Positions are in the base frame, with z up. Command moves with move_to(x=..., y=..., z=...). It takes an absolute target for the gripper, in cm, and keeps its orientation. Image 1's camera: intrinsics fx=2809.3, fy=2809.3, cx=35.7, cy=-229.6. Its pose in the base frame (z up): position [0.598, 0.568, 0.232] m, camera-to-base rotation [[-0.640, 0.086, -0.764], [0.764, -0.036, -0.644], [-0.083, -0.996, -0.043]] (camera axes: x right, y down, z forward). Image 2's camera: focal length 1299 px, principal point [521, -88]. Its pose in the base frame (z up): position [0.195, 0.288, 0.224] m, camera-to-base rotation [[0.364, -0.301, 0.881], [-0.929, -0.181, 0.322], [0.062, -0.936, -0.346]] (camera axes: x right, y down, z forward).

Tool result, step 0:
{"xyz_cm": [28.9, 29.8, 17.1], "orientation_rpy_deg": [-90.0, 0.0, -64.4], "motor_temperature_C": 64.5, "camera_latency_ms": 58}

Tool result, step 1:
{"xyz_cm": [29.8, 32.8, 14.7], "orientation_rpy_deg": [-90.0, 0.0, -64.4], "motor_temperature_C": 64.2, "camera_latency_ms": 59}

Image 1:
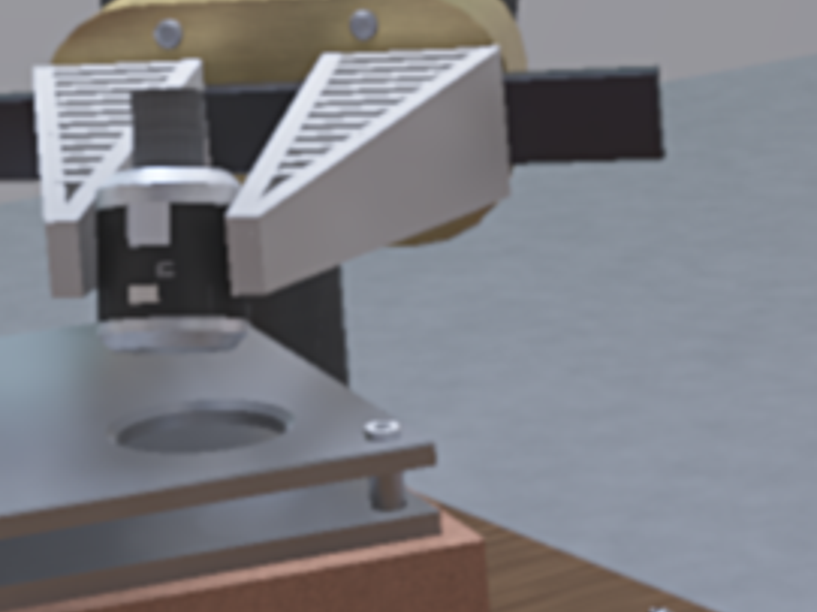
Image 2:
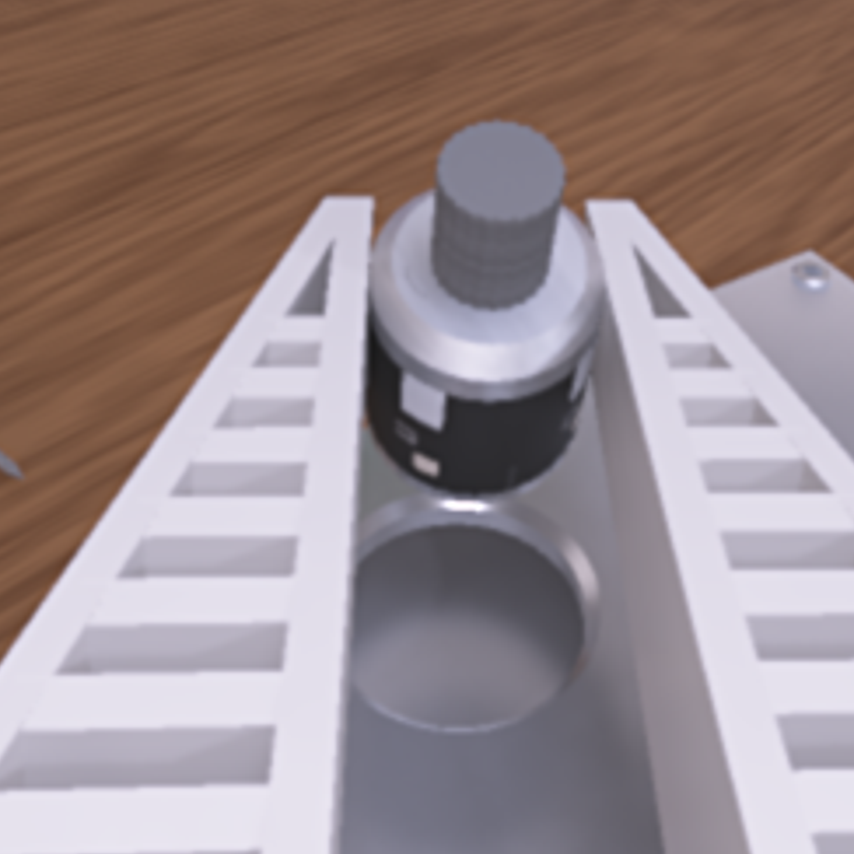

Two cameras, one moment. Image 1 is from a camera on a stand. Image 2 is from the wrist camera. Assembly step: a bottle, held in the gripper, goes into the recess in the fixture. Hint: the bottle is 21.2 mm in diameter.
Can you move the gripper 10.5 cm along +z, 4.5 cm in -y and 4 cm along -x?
move_to(x=25.8, y=28.3, z=25.2)

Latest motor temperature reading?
64.2 C
